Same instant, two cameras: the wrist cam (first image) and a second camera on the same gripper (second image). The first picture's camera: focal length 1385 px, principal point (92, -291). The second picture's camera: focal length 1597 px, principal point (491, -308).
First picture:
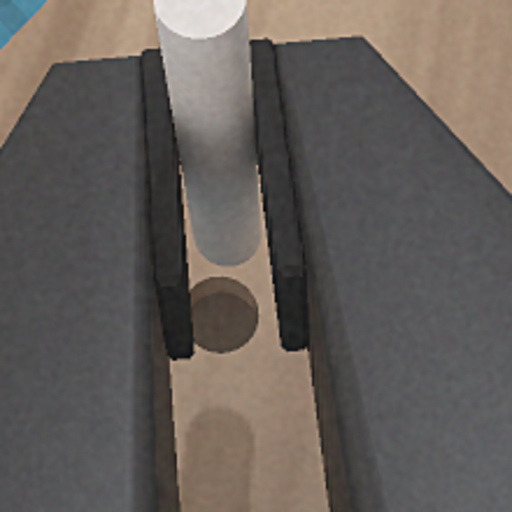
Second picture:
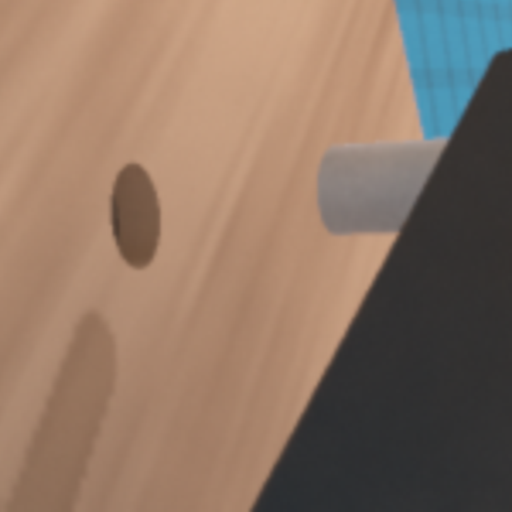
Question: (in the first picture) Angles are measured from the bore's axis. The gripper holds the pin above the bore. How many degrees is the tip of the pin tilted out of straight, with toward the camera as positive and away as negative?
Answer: -7°
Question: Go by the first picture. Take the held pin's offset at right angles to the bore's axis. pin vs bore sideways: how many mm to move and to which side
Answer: 1 mm, left
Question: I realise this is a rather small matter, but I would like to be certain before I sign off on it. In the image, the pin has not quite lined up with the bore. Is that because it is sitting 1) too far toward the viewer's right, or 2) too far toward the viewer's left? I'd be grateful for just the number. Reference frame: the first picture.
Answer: 1
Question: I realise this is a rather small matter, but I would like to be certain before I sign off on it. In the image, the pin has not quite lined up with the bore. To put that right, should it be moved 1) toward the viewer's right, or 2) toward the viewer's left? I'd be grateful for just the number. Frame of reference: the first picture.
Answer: 2
